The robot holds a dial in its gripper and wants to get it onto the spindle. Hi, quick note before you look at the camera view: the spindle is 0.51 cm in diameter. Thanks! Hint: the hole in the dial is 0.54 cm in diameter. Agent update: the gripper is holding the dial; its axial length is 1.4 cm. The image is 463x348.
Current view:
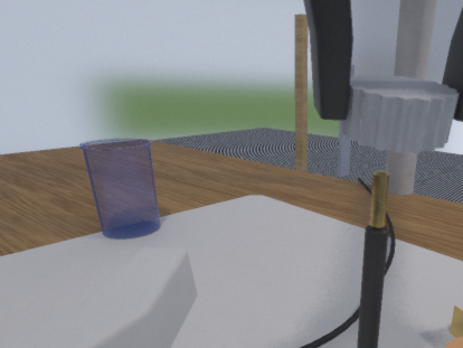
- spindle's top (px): (381, 171)
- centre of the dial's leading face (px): (393, 133)
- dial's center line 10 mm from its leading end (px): (398, 99)
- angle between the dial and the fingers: 0 degrees
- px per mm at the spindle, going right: 3.2
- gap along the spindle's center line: 11.5 mm
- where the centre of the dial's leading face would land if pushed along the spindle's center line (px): (389, 171)
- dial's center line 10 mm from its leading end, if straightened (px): (396, 98)

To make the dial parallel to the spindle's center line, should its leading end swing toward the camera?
yes
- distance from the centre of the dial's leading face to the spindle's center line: 2.6 mm
